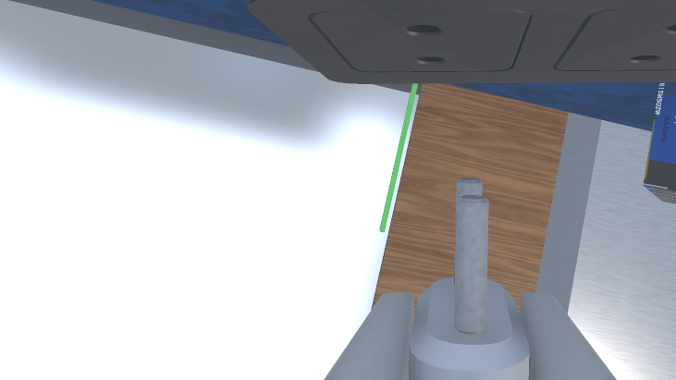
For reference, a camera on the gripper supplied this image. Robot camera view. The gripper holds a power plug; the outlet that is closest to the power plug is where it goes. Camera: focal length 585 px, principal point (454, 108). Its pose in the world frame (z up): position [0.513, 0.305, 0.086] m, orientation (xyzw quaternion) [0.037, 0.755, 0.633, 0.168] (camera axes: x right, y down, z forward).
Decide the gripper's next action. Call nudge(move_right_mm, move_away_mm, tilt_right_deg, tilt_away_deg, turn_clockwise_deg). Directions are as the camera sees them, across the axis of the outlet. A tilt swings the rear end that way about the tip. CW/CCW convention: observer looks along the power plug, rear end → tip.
nudge(-6.9, 2.0, 1, -9, -1)
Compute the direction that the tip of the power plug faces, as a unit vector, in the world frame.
[0.13, -0.20, -0.97]
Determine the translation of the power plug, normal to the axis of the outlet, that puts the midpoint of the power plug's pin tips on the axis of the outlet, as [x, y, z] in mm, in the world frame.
[7.0, 0.0, 1.5]
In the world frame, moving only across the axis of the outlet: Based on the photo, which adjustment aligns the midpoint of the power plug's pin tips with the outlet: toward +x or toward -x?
+x
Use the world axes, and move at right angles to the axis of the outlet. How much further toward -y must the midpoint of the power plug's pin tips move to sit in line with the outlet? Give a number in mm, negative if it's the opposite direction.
0.0
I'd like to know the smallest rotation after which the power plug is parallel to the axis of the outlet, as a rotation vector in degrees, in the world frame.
[8, -4, 2]
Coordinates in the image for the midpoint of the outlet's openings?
(427, 47)
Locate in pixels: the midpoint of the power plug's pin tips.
(470, 186)
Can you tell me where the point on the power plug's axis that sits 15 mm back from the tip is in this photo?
(468, 284)
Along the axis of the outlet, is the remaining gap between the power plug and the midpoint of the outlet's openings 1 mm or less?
No
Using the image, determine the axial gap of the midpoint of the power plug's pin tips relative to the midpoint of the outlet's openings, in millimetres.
22.5
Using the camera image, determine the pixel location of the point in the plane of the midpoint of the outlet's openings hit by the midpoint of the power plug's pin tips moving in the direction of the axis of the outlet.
(469, 43)
